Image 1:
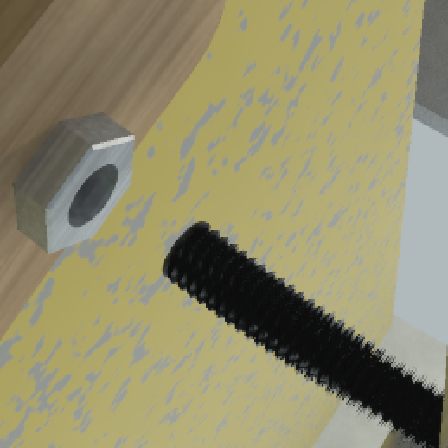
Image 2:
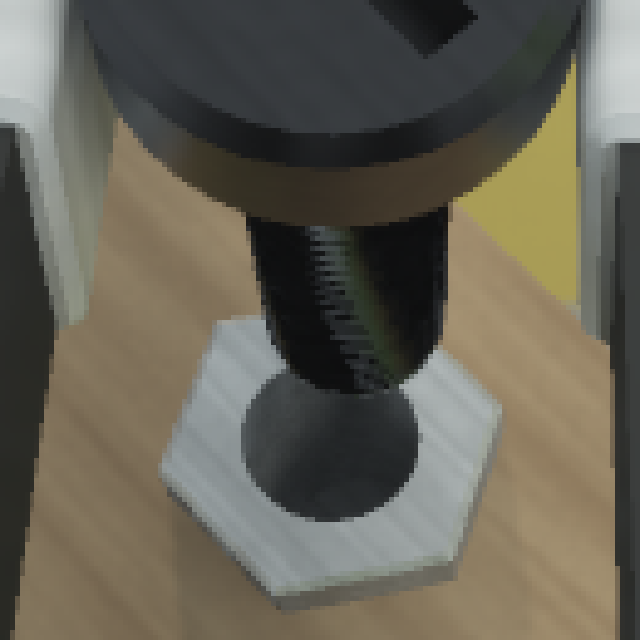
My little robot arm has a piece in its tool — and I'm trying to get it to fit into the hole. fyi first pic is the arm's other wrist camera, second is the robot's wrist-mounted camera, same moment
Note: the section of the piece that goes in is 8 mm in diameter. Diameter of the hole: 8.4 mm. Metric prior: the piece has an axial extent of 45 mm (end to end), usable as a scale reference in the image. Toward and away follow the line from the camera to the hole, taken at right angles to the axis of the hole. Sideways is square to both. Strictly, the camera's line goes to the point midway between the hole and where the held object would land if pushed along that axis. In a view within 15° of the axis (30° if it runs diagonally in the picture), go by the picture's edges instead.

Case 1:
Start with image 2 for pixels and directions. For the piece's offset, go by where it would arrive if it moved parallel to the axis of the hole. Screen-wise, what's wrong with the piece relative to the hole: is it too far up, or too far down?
It's too far up on the screen.
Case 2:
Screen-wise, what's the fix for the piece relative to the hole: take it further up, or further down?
Take it further down on the screen.
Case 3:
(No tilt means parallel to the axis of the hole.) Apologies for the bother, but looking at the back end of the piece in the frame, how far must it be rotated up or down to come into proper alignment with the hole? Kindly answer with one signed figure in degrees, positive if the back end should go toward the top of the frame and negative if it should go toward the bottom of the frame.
+2°
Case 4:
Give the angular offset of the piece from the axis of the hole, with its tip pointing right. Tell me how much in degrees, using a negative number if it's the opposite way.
-2
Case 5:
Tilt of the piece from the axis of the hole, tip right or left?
Left
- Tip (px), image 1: [183, 247]
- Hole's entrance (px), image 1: [93, 196]
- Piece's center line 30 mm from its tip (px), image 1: [412, 408]
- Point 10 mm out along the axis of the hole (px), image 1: [164, 247]
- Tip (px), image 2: [354, 316]
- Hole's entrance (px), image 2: [330, 439]
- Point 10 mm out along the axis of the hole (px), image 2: [314, 386]
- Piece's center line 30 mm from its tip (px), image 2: [339, 93]
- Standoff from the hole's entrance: 0.0107 m
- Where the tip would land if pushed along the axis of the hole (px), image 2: [367, 377]
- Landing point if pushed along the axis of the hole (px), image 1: [109, 195]
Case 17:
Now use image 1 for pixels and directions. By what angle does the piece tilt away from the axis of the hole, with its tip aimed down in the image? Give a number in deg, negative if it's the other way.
-3
